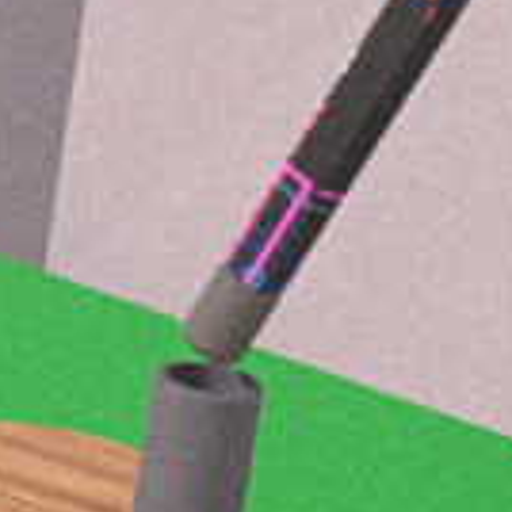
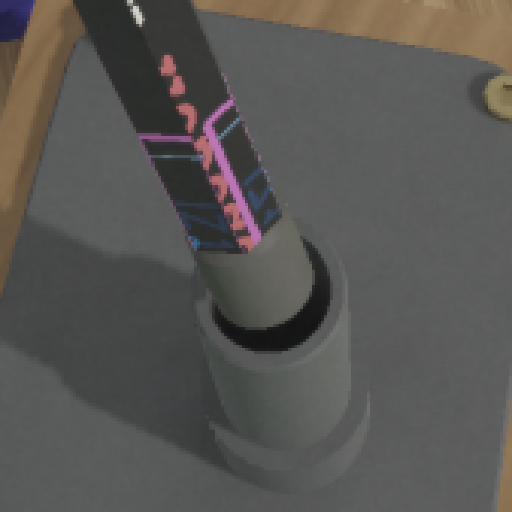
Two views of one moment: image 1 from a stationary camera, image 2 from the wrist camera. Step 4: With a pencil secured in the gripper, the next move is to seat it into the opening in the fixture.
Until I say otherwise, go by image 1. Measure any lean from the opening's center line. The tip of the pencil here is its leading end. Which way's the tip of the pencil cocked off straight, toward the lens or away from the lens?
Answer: Away
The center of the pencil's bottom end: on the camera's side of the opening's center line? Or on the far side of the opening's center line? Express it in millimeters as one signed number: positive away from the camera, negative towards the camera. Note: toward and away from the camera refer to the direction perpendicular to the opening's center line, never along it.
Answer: +0.7
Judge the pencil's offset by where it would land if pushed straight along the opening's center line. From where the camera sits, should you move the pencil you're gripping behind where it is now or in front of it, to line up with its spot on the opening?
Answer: In front
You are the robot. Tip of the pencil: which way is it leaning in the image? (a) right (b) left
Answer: b
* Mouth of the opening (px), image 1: (209, 378)
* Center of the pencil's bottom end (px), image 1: (207, 349)
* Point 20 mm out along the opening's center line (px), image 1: (232, 235)
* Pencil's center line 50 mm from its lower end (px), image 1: (404, 37)
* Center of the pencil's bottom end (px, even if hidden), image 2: (266, 289)
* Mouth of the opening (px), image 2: (268, 289)
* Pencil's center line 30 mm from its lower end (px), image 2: (170, 80)
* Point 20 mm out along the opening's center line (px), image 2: (257, 224)
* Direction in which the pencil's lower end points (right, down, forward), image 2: [0.27, 0.72, 0.64]
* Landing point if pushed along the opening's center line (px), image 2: (268, 301)
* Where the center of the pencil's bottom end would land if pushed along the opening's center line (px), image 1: (203, 375)
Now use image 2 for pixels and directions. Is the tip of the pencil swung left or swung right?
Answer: It's swung right.
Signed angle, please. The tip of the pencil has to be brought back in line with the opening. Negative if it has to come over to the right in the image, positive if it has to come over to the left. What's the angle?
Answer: 8.8°
